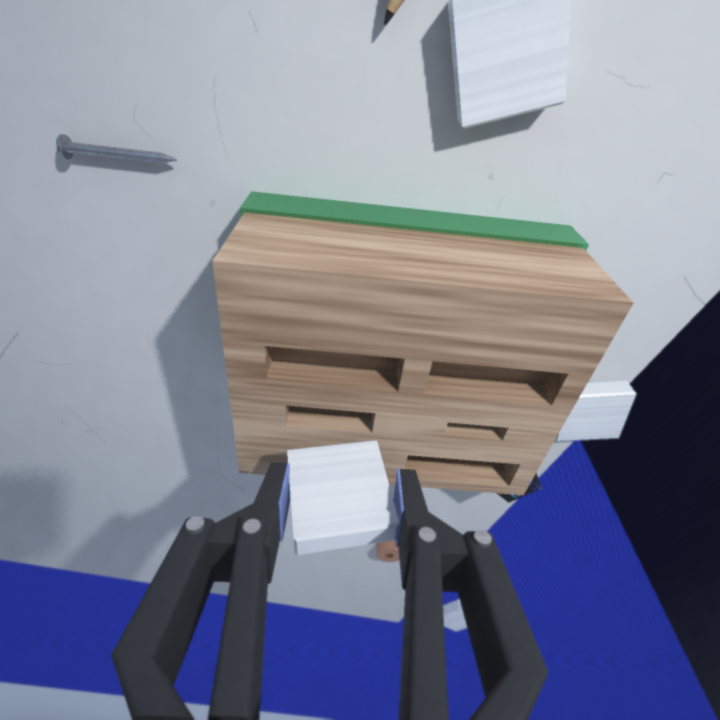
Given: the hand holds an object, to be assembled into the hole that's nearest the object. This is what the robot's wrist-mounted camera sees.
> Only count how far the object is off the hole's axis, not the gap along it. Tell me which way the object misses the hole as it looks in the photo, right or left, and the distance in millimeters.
Right, 2.0 millimeters
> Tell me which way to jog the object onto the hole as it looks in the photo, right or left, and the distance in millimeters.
Left, 2.0 millimeters
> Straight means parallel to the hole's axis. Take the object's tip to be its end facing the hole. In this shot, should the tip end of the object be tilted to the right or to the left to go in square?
It should be tilted to the right.
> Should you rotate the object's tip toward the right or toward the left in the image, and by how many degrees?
Toward the right, 12.1°
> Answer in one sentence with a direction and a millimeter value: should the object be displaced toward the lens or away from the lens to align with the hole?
It should be displaced 6.6 mm toward the lens.
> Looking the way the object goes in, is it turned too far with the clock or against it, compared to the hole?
Against it
